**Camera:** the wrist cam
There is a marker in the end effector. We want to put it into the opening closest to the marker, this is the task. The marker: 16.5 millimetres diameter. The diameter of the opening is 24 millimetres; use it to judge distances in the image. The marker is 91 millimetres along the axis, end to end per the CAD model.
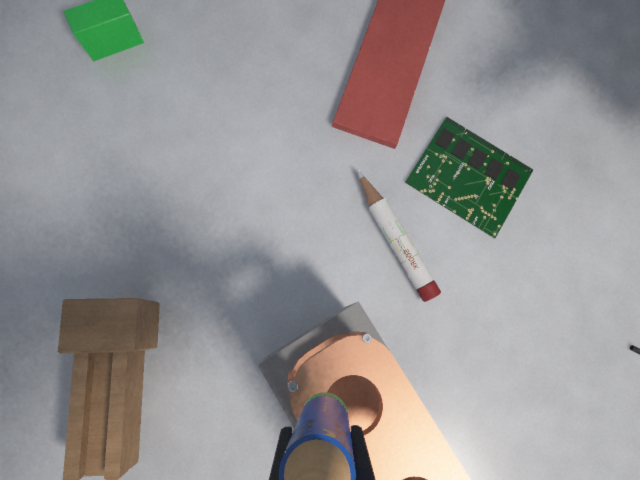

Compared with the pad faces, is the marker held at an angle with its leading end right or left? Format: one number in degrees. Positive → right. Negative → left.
2
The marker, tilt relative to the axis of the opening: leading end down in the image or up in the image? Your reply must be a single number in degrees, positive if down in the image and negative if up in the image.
0
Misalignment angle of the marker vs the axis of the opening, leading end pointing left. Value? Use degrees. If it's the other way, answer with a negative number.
-6
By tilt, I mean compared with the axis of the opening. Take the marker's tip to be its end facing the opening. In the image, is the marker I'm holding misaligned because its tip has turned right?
Yes
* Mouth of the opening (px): (353, 405)
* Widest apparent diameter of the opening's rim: 63 px
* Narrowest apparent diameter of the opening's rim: 59 px
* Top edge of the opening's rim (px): (353, 374)
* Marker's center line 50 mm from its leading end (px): (319, 457)
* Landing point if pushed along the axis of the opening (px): (321, 406)
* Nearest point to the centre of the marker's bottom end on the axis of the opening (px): (361, 415)
